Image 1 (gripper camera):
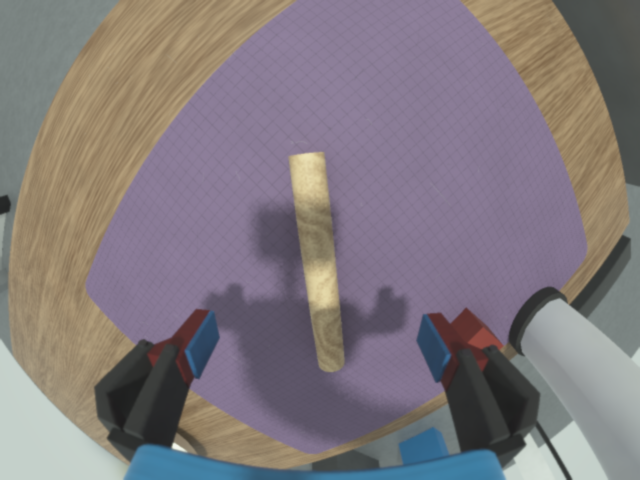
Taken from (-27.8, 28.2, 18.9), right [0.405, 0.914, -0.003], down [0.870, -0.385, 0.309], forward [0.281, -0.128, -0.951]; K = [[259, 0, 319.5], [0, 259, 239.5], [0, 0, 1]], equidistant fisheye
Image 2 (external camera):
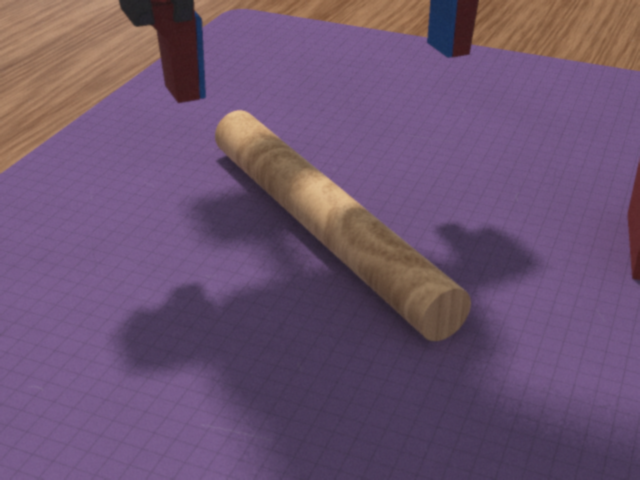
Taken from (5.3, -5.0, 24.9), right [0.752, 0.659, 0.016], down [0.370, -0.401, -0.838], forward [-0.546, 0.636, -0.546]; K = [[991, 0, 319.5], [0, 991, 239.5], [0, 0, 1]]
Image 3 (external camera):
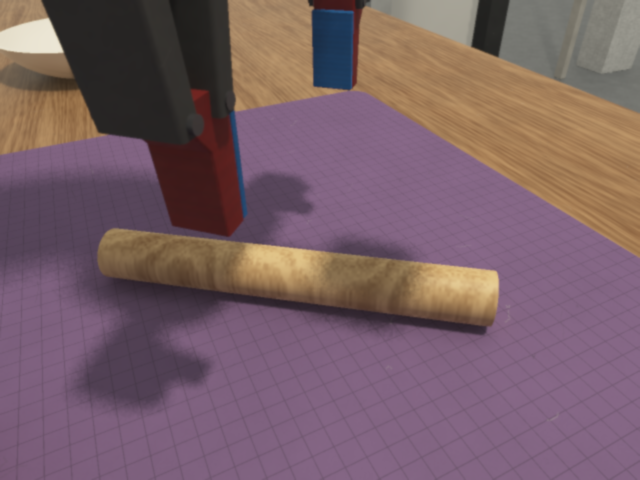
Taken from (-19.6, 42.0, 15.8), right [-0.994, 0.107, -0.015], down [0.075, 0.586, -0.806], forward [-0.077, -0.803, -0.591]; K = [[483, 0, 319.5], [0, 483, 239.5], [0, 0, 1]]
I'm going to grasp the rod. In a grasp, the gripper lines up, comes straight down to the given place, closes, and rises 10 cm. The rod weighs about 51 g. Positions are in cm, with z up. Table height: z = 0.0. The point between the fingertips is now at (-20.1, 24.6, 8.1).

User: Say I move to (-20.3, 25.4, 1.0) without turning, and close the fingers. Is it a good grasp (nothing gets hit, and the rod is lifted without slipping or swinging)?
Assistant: Yes

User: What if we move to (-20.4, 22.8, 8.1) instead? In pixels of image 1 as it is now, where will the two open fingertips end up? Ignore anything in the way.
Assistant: (191, 329) and (386, 337)

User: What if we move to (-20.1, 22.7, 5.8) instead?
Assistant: (206, 311) and (378, 317)

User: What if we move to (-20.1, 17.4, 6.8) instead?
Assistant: (150, 337) and (300, 355)

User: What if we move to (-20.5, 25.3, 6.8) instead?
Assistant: (229, 303) and (420, 305)
